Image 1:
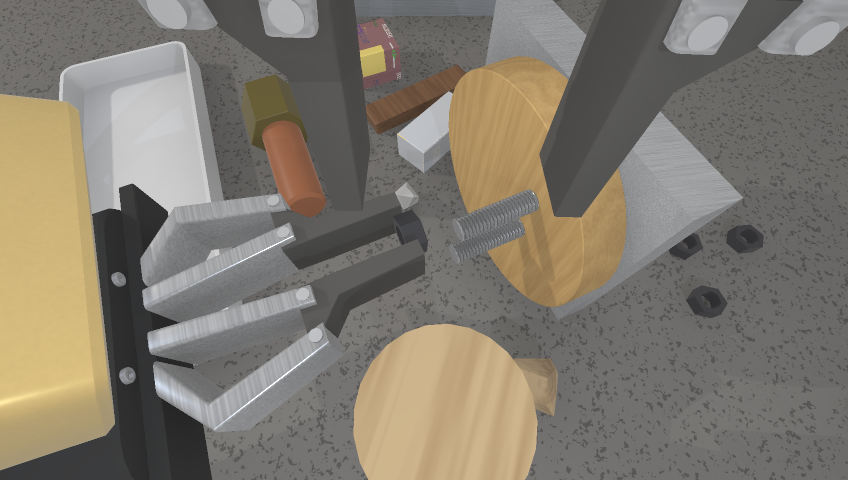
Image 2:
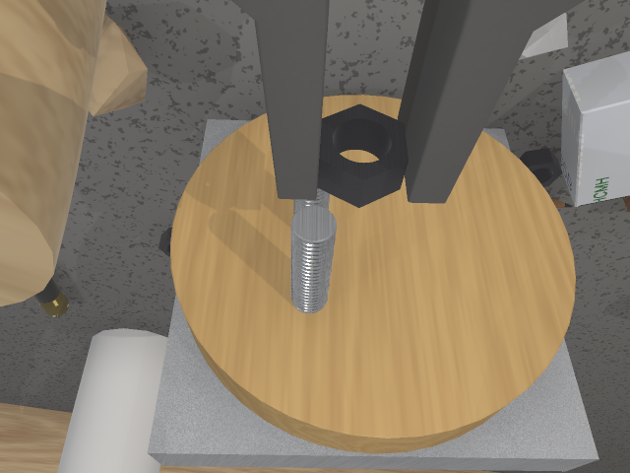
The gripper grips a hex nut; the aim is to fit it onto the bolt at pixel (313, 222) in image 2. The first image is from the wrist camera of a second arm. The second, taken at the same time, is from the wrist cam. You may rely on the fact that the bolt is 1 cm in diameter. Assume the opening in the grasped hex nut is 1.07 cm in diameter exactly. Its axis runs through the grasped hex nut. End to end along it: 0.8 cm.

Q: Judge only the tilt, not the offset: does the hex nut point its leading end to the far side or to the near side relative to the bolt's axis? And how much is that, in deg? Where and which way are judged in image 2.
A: far side, 2 deg
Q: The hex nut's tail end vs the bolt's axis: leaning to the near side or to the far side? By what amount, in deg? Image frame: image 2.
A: near side, 2 deg
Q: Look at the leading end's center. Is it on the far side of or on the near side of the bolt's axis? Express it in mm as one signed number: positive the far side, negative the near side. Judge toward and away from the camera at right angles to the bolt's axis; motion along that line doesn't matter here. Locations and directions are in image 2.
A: 4
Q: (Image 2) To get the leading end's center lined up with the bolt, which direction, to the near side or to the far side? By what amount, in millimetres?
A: near side, 4 mm
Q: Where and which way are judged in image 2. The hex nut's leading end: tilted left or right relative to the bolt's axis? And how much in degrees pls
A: 0 deg
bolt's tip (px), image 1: [457, 230]
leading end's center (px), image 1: [419, 230]
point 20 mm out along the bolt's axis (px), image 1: [411, 248]
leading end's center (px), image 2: [357, 170]
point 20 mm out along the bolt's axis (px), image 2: [318, 158]
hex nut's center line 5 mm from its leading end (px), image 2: [359, 153]
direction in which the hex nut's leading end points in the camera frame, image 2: [-0.04, 0.53, 0.85]
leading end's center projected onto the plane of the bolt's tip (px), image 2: [350, 210]
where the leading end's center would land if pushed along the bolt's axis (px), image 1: [448, 218]
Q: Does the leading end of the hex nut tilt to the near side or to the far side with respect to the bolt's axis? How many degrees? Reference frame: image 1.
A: far side, 2 deg
